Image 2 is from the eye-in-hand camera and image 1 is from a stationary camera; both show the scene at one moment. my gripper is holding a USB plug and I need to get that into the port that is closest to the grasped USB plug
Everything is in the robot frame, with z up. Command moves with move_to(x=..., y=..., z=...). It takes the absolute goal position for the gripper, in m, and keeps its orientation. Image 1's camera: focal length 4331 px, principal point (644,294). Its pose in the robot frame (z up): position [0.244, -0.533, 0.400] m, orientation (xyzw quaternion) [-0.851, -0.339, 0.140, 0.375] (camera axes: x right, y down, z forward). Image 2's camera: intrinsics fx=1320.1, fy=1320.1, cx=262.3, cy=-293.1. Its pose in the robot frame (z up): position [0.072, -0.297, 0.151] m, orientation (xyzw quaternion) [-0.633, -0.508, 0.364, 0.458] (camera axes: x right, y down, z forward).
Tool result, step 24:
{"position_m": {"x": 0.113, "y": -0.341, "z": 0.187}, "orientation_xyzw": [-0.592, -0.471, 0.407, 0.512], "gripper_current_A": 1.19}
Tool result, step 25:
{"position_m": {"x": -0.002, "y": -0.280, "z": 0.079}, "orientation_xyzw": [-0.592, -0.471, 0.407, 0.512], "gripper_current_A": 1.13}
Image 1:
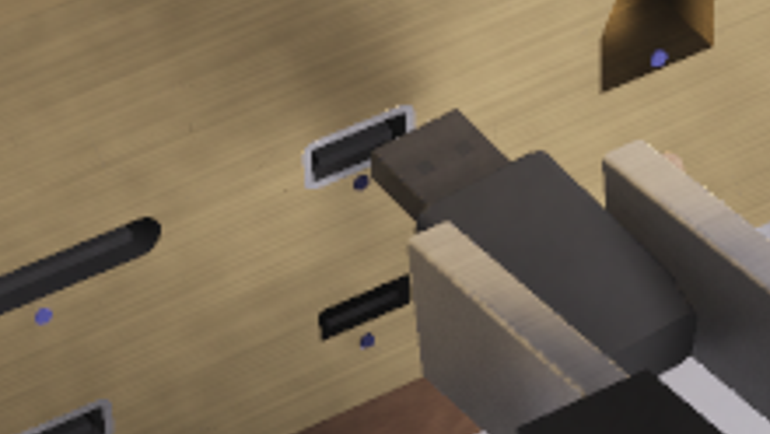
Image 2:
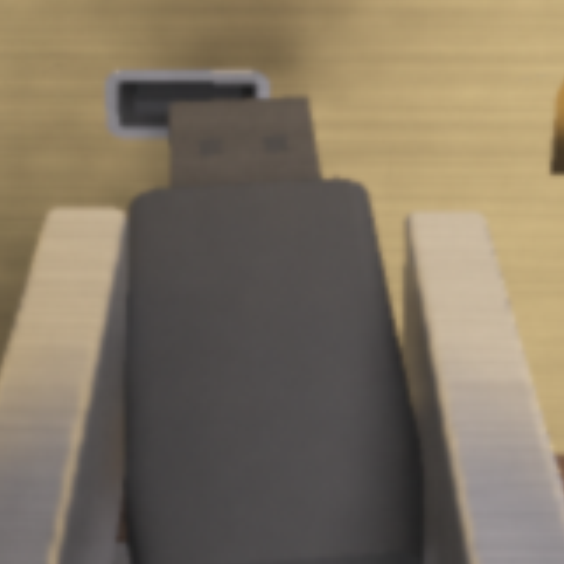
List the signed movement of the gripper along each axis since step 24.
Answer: {"x": -0.115, "y": 0.061, "z": -0.108}
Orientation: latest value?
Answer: [-0.592, -0.471, 0.407, 0.512]
